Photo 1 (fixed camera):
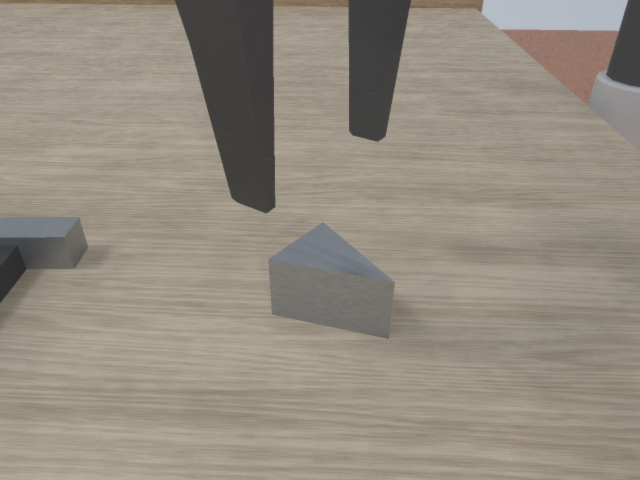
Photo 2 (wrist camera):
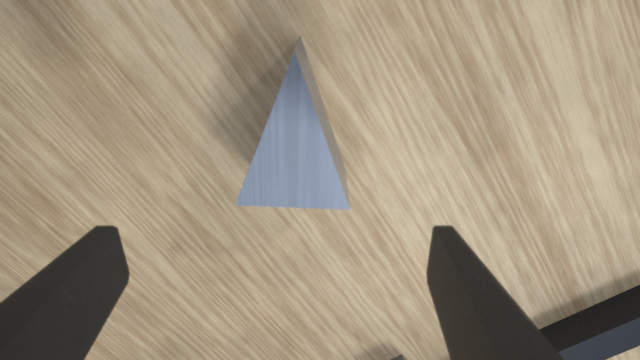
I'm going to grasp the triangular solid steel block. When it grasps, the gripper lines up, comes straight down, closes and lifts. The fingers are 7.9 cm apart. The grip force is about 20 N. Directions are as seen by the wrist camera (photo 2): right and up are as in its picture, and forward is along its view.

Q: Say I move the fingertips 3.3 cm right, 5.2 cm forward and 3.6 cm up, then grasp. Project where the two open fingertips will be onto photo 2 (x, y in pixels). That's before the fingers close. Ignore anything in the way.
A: [274, 135] and [480, 134]

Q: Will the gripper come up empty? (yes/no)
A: yes
